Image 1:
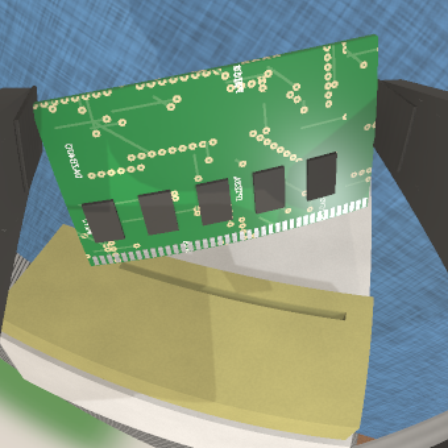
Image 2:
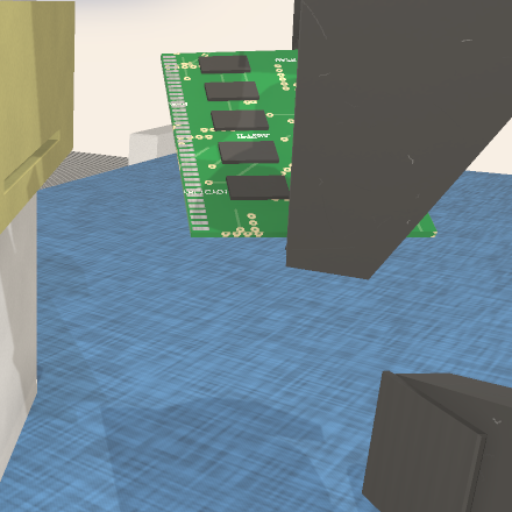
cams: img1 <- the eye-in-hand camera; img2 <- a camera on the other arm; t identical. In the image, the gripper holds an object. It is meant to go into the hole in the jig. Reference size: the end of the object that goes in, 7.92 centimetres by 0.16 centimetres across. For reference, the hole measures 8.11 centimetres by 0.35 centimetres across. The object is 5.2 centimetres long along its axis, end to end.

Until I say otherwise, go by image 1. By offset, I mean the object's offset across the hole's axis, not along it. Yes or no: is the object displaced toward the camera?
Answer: Yes
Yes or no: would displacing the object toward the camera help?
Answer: No
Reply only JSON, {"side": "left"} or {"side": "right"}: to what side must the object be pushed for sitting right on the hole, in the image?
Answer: {"side": "right"}
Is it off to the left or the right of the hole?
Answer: left
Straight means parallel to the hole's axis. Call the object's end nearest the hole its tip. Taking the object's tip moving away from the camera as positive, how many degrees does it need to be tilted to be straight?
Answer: 2°
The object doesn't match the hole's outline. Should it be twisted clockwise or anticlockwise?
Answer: clockwise
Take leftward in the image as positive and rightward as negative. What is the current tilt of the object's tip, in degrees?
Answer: -9°
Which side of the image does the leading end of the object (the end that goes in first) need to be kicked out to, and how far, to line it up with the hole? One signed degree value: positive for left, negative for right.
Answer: 9°
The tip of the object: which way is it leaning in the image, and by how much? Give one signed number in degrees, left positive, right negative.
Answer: -9°
